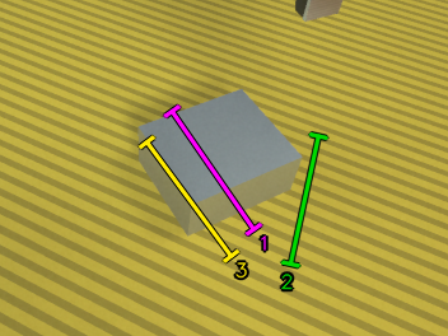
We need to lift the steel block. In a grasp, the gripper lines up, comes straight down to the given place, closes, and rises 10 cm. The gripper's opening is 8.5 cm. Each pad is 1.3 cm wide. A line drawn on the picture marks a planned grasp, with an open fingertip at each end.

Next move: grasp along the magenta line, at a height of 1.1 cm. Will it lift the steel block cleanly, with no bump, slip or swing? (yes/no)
yes
